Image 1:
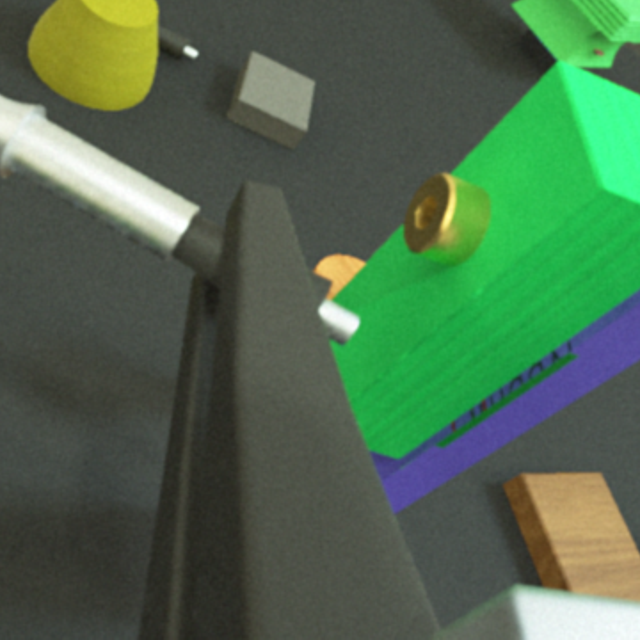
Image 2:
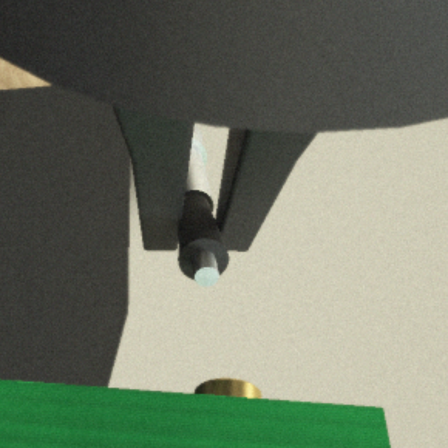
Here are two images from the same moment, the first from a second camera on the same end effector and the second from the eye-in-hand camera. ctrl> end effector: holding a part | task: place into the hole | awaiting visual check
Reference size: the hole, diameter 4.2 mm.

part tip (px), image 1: [350, 331]
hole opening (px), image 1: [426, 212]
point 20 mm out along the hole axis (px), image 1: [283, 157]
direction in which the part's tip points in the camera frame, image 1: [0.86, 0.50, -0.11]
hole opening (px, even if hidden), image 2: [227, 391]
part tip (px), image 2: [206, 277]
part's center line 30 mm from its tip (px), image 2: [190, 186]
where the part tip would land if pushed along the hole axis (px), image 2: [205, 331]
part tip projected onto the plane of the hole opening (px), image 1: [420, 355]
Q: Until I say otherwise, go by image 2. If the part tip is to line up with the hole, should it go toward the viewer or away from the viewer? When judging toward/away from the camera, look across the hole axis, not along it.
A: away
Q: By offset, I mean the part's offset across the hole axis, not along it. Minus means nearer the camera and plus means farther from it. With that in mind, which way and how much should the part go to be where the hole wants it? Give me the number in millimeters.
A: +19.2 mm
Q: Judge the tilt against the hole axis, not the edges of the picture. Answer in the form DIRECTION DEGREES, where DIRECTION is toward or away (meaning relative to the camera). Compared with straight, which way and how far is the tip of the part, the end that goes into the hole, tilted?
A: toward 20
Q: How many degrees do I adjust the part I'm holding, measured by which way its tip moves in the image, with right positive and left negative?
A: -7°
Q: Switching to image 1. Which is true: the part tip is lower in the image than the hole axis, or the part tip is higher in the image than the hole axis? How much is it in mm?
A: lower, 16.3 mm
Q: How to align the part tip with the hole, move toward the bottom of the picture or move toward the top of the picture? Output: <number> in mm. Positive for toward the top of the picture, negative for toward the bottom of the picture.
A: 16.3
